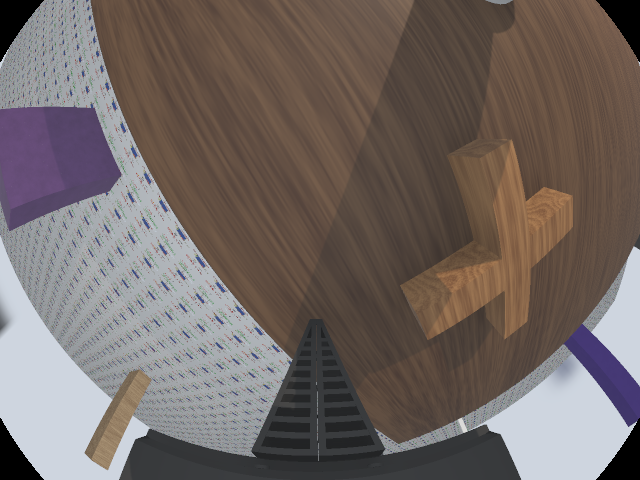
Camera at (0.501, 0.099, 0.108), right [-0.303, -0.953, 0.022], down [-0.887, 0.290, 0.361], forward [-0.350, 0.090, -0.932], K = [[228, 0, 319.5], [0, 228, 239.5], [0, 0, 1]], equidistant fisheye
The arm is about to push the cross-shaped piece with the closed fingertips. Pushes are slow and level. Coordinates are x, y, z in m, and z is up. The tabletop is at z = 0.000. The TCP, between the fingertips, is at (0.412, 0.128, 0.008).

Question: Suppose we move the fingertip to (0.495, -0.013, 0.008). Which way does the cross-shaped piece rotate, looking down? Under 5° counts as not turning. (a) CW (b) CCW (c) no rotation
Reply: a

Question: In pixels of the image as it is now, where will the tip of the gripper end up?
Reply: (510, 127)

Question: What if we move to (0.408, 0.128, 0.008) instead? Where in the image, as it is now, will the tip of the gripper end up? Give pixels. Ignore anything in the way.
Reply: (317, 332)

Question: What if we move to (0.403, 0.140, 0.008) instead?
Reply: (301, 342)

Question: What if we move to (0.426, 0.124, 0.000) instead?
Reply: (314, 300)
